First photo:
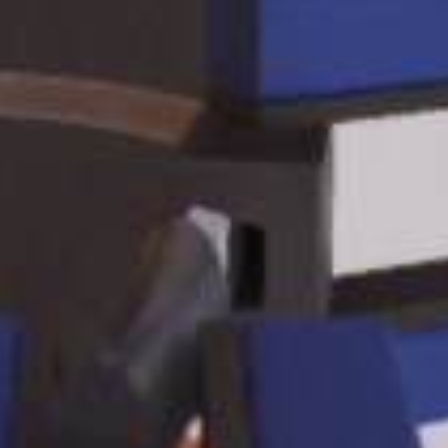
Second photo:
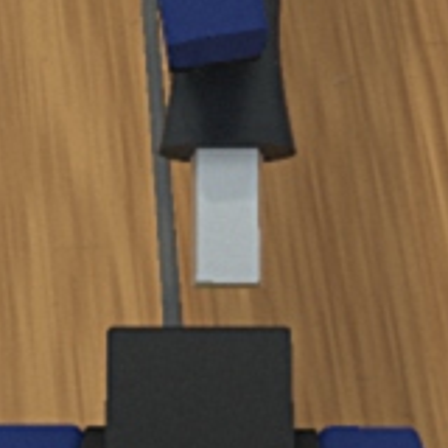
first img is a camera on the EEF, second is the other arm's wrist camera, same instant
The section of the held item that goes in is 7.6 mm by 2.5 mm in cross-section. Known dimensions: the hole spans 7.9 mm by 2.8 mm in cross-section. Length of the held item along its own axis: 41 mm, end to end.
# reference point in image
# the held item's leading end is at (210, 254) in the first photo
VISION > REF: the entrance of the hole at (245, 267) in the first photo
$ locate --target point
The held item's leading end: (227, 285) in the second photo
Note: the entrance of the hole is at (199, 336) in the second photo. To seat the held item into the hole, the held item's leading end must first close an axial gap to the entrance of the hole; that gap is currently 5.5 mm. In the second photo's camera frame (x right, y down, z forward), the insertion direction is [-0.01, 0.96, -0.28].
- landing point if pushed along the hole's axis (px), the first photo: (218, 232)
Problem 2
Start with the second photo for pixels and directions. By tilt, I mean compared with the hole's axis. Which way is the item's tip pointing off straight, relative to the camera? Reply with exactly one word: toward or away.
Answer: toward
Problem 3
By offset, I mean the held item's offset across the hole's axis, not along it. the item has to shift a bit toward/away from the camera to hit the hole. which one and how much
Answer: toward, 2.1 mm
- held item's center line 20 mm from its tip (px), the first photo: (165, 349)
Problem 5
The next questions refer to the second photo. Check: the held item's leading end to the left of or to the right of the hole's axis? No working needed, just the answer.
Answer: right
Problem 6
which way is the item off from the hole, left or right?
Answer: right
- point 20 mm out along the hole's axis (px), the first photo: (218, 363)
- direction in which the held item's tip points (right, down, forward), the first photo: [0.24, -0.17, 0.96]
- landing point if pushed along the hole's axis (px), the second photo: (228, 339)
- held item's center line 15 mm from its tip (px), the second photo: (227, 145)
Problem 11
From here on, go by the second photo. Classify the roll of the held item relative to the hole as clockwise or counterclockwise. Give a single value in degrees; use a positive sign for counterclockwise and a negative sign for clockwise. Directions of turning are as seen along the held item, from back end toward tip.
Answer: 0
